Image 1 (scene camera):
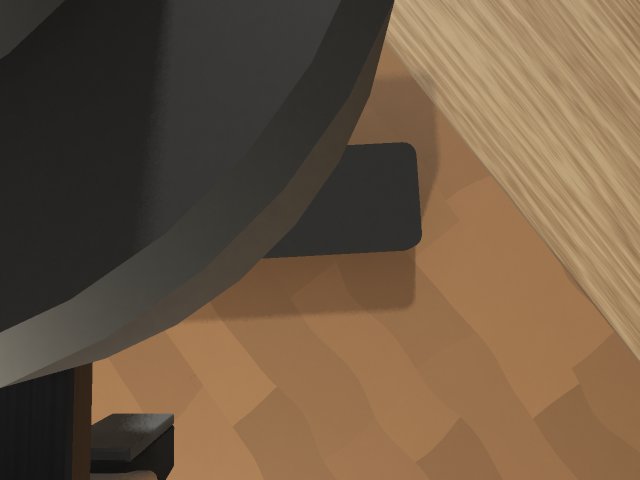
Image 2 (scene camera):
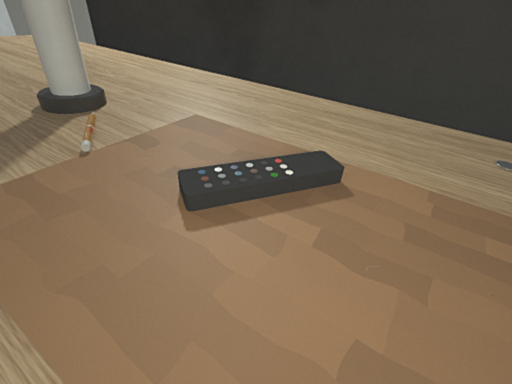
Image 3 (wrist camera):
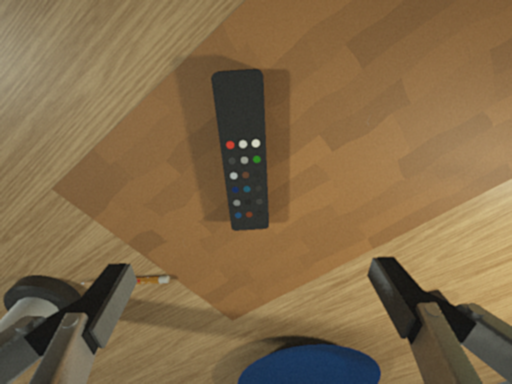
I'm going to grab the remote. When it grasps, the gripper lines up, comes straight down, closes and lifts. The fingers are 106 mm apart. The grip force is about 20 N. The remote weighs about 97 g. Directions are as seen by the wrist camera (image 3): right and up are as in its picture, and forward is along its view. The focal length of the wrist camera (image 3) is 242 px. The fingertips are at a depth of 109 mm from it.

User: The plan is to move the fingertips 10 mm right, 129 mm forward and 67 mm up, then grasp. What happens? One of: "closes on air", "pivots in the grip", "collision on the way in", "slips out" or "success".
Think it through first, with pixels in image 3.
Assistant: Open fingertips: (211, 160) and (318, 158)
Their height above the table: 14 mm
Way in: clear.
The fingers overlap it by 4 mm from their tips.
Width at the pads: 43 mm
Once gripped, the pads press on it head-on.
Weight: about 97 g
Center of mass: (244, 160), 3 mm horizontally from the middle of where it's gripped
The pads can hold that.
Answer: success

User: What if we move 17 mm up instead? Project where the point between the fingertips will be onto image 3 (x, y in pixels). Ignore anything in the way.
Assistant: (253, 232)

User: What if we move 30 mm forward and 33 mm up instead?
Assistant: (253, 195)

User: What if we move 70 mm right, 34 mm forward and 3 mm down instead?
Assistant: (372, 256)

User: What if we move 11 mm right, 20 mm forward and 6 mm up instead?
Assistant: (273, 246)
